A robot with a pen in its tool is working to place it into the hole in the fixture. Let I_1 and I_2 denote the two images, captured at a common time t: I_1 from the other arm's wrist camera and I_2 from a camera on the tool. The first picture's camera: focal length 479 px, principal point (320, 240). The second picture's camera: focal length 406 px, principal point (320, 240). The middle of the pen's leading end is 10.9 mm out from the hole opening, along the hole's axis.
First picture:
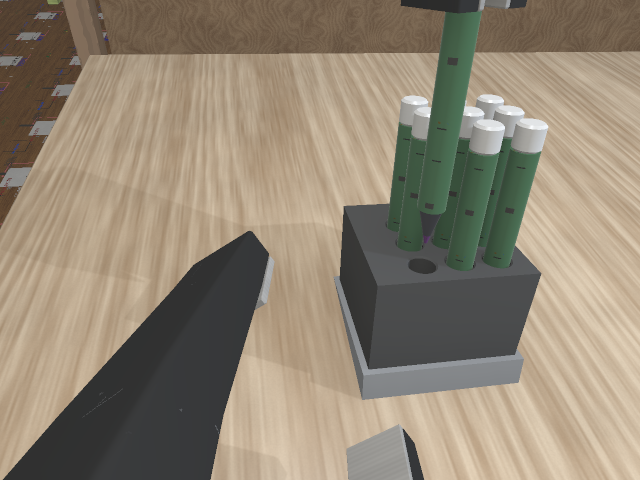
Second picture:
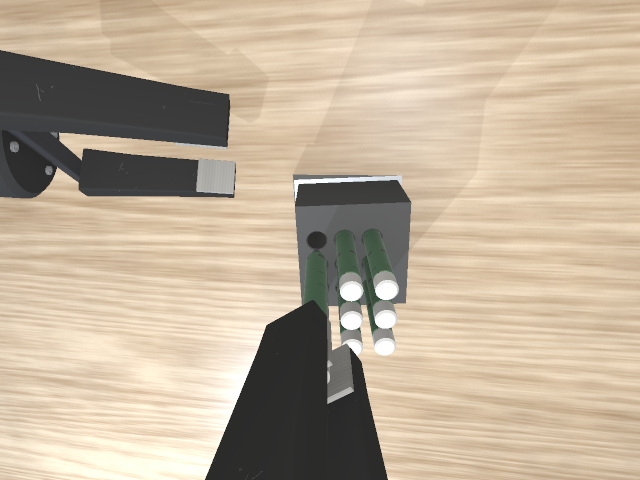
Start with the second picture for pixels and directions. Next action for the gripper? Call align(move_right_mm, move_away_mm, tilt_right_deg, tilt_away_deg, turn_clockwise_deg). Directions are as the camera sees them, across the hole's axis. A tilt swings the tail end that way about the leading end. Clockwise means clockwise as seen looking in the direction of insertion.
align(0.2, 0.2, 0, 0, 0)
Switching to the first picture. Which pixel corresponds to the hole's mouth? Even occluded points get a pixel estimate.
(422, 264)
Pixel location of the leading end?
(425, 242)
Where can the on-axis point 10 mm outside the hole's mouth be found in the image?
(425, 244)
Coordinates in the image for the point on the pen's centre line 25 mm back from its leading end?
(434, 186)
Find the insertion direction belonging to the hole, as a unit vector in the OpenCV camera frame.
[-0.03, 0.85, 0.52]
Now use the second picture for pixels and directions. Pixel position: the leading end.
(316, 248)
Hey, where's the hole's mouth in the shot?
(317, 240)
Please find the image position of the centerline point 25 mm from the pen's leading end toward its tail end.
(316, 269)
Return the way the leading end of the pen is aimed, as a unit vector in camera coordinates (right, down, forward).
[0.00, -0.41, 0.91]
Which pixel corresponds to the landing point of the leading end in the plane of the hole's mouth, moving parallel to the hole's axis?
(316, 240)
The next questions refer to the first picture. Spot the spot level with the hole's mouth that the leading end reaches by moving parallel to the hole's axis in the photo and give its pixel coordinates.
(421, 265)
